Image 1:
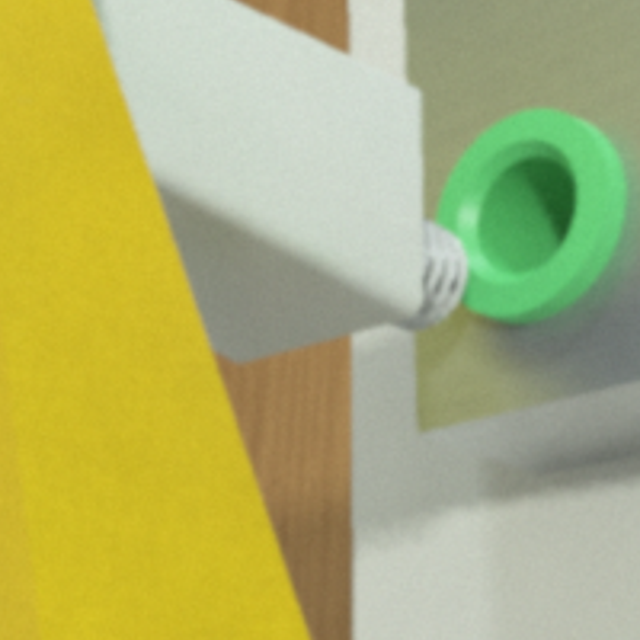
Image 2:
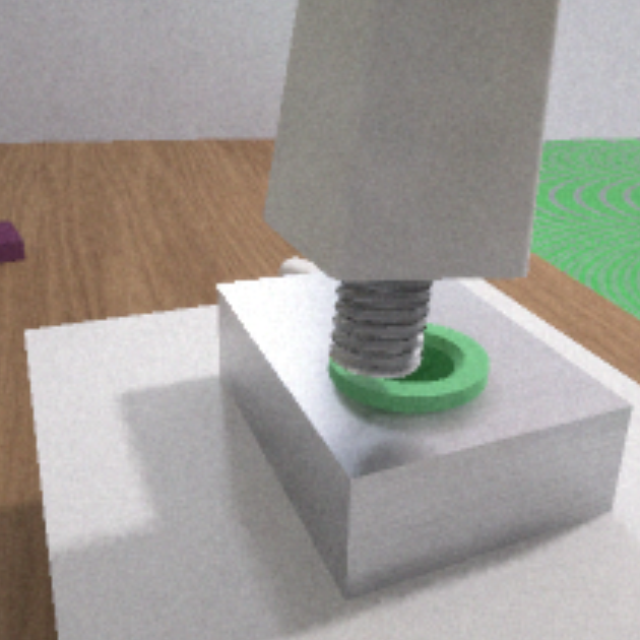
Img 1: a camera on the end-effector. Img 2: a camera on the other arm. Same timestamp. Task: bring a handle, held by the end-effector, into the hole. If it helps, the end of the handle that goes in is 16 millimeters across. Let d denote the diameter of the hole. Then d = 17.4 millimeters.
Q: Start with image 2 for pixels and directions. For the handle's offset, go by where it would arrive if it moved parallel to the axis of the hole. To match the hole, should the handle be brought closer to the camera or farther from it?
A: Farther

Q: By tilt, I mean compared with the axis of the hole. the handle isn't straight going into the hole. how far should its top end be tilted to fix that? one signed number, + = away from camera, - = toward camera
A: -5°

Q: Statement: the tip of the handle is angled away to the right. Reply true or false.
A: false

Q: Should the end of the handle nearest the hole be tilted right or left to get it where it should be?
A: right

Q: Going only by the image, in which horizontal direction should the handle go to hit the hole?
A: Rightward

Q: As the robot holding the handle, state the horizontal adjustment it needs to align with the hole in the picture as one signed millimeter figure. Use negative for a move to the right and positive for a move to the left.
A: -6 mm

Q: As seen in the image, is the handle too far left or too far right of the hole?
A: Too far left
